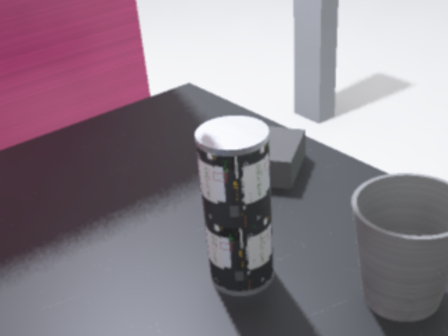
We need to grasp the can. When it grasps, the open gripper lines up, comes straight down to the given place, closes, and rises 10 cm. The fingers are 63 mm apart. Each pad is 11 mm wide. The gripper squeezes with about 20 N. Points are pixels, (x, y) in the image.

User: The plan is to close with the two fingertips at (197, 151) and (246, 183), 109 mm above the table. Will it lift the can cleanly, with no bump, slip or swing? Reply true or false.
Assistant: true
